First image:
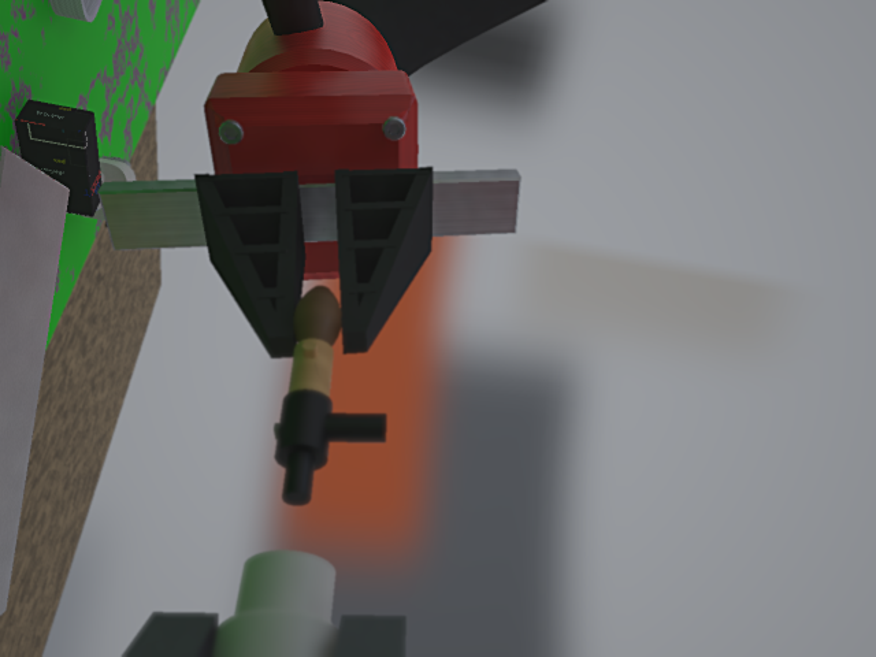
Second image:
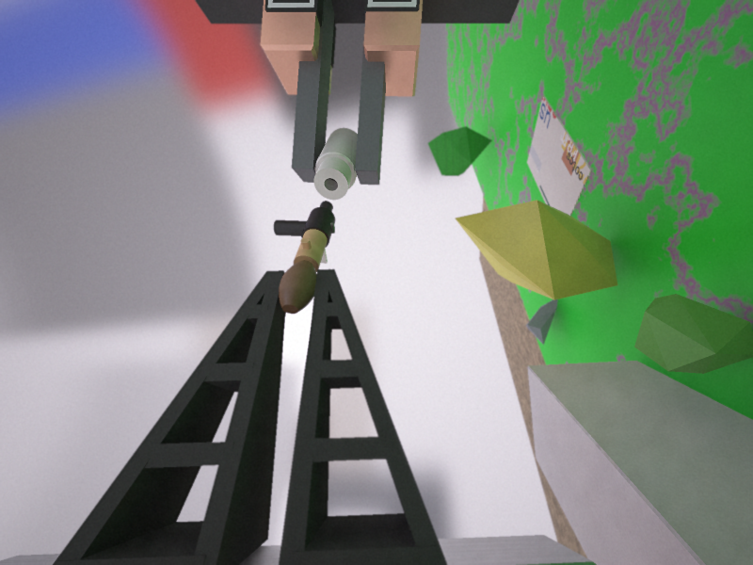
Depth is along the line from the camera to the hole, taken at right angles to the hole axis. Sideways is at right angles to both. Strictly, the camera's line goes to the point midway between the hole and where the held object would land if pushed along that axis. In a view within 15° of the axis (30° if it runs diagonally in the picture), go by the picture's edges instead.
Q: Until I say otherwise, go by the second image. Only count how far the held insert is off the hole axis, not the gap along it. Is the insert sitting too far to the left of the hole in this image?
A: No
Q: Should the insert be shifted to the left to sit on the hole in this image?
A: Yes
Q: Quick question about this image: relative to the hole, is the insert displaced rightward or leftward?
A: It's displaced rightward.
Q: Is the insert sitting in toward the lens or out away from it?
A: out
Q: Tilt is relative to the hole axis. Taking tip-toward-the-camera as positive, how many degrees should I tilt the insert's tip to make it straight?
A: 1.8 degrees
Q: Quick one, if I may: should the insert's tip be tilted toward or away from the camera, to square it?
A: Toward
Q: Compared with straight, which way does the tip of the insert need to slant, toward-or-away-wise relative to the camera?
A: Toward the camera
